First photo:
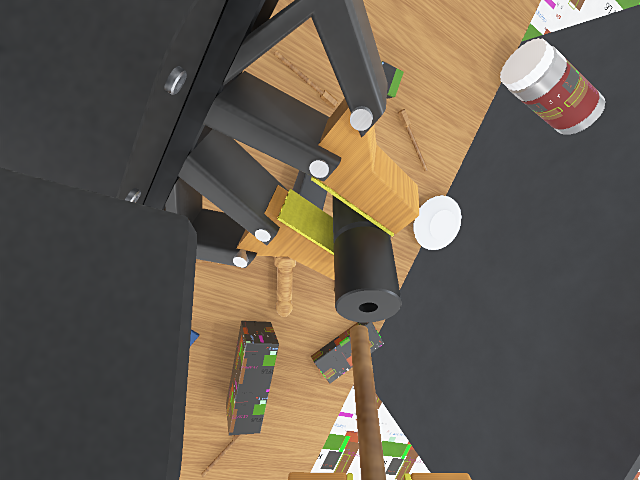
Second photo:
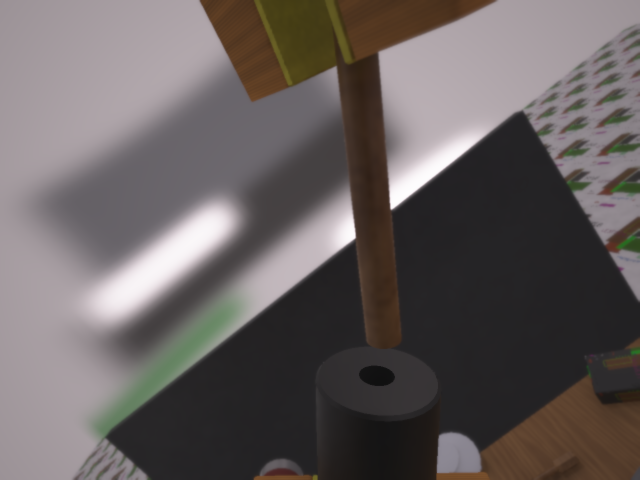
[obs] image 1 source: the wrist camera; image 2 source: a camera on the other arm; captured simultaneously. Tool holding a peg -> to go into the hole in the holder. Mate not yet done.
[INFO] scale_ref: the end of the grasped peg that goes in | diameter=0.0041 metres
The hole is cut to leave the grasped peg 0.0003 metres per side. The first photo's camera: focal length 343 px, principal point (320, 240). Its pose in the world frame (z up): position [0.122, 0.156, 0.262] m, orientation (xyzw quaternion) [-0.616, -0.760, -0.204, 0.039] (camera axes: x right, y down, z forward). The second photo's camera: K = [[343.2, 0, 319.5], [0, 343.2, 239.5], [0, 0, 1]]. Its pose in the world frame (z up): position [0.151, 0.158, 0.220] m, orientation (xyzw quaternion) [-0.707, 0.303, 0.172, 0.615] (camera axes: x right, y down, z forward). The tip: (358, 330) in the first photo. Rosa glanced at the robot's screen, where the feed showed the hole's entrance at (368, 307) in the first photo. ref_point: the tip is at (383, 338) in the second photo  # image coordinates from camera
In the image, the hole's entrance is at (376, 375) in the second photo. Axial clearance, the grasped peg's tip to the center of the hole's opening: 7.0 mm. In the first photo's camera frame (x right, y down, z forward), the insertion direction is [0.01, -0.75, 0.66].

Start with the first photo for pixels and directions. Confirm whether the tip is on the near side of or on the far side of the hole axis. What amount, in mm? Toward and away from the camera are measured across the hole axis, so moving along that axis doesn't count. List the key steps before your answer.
The first photo: tip at (358, 330), hole at (368, 307)
The second photo: tip at (383, 338), hole at (376, 375)
Let g be the gap along the axis, d the offset away from the first photo's camera, and s the offset to the right in the first photo
s ≈ -2.7 mm
In the first photo it looks 4.9 mm out along the axis: 0.87 g + 0.5 d + 0.01 s = 4.9
In the second photo it looks 0.8 mm across the axis (right is positive): 0.61 d - 0.79 s = 0.8
Solving: g = 6.9 mm, d = -2.2 mm
Final answer: Near side, 2.2 mm
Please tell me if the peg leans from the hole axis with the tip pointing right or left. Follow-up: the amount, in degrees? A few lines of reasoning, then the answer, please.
Tip at (358, 330)
20 mm back along its center line: (368, 423)
If it were straight, that would be at (365, 428)
The difference has a component of 2.7 px right
At about 5.39 px/mm, that's 2.7 / 5.39 = 0.5 mm
Its tail end leans asin(0.5 / 20) = 1° that way, so its tip points left
Final answer: Left, 1°
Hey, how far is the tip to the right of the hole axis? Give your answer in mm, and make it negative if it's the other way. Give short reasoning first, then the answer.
Tip at (358, 330), hole at (368, 307)
Gap along the axis ≈ 7.0 mm
Pushed straight in, it lands at (356, 303)
Its miss has a component of 11.1 px left
Scale that way ≈ 4.14 px/mm
Offset = 11.1 / 4.14 = 2.7 mm
Final answer: -2.7
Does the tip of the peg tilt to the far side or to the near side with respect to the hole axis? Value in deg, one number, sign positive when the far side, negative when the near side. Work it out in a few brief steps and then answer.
If it were straight, the peg would be seen about 64° from end-on
It's seen about 56° from end-on
Its tail end leans 64 - 56 = 8° to the near side, so its tip points to the far side
Final answer: 8
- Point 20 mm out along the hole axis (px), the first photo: (376, 392)
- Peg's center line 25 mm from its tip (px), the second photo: (362, 119)
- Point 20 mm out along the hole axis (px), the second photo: (379, 226)
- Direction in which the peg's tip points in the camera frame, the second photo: [0.13, 0.96, 0.26]
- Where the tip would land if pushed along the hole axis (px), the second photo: (382, 391)
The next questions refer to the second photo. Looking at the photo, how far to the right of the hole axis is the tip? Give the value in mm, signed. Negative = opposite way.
0.8
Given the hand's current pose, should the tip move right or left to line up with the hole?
Left
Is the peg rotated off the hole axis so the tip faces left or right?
Right
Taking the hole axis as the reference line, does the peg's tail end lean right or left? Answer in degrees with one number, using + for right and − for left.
-6
